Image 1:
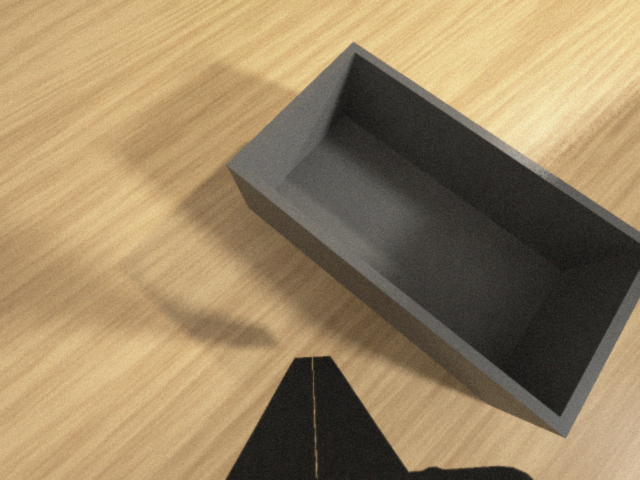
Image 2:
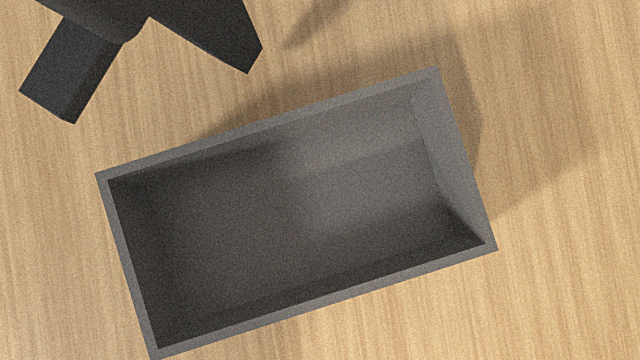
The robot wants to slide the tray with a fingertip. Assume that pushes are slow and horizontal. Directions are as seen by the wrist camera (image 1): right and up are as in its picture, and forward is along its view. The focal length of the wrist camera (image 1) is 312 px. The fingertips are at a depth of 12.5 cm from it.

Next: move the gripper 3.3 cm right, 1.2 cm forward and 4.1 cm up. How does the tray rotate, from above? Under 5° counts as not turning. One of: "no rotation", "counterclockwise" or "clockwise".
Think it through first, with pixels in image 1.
The push goes from [312, 363] to [389, 260].
In image 1, it goes mostly up.
The center of mass is at [416, 228].
The push's line passes through the center of mass.
Pushing up, through the center of mass, slides it with almost no turn.
Answer: no rotation

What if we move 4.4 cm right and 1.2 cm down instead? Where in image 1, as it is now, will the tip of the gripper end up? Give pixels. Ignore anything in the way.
[421, 392]

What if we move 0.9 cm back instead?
[312, 373]

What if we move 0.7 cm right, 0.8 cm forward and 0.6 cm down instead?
[330, 371]
